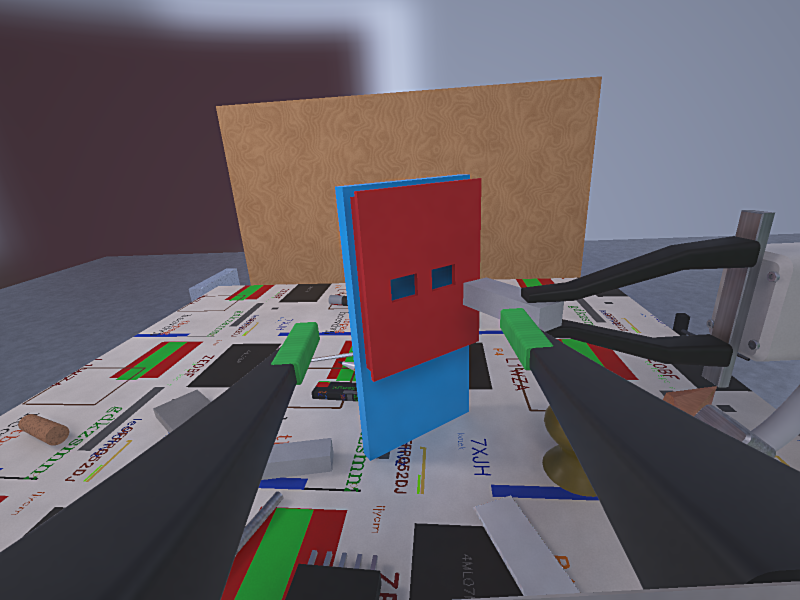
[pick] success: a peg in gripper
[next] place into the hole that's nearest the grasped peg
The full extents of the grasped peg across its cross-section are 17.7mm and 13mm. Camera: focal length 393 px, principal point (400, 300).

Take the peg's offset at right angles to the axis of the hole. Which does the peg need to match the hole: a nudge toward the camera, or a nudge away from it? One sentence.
It needs a nudge toward the camera.

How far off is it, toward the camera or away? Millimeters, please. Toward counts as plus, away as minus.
-4 mm

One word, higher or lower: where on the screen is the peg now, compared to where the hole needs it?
lower
